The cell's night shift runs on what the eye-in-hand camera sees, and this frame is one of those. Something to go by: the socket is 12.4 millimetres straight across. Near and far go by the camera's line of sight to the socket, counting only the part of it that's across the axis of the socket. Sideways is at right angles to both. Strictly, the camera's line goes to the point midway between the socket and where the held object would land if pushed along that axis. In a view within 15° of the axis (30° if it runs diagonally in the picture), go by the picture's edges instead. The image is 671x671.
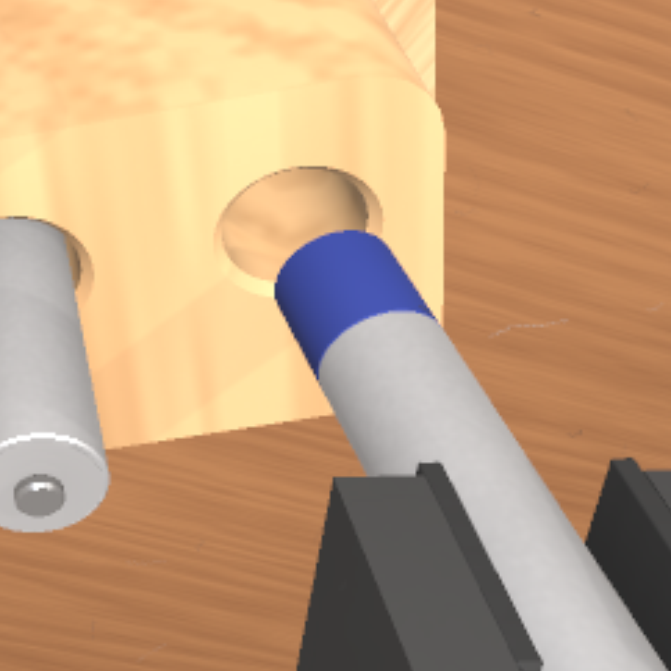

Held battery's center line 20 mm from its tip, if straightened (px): [409, 456]
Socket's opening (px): [297, 234]
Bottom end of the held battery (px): [332, 275]
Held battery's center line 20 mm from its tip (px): [437, 454]
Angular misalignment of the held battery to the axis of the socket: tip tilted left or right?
Left
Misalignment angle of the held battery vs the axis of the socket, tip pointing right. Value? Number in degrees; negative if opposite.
-6
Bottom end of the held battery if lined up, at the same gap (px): [302, 245]
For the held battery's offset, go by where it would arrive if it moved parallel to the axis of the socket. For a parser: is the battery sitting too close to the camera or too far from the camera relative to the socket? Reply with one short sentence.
It is too far from the camera.
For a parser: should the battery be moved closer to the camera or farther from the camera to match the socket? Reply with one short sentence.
It should be moved closer to the camera.
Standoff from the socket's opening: 1.5 mm
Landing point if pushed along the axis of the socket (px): [327, 264]
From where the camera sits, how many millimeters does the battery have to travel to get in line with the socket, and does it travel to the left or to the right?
1.3 mm, to the left
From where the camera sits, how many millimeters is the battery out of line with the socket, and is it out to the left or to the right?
1.3 mm, to the right
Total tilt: 6°
